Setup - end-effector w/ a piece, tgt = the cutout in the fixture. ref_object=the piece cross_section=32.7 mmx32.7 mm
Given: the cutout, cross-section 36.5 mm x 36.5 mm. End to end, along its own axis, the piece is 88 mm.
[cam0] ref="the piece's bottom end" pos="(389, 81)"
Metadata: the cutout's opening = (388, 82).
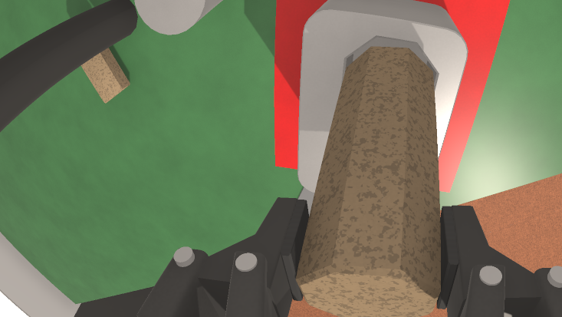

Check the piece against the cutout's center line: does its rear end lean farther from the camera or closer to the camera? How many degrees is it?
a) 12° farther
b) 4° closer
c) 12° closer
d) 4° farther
a

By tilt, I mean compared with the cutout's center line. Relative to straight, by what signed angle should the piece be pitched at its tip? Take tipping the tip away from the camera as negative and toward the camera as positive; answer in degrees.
-12°

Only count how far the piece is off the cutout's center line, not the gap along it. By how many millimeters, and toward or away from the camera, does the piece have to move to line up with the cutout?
3 mm away from the camera.

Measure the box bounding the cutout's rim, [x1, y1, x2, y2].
[343, 38, 435, 123]

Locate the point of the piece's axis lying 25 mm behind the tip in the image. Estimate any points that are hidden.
(385, 123)

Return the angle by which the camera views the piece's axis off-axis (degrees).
34

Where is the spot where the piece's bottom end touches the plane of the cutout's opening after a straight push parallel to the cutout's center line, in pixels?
(389, 76)

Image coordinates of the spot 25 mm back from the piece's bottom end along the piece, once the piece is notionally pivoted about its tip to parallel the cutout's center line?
(387, 110)
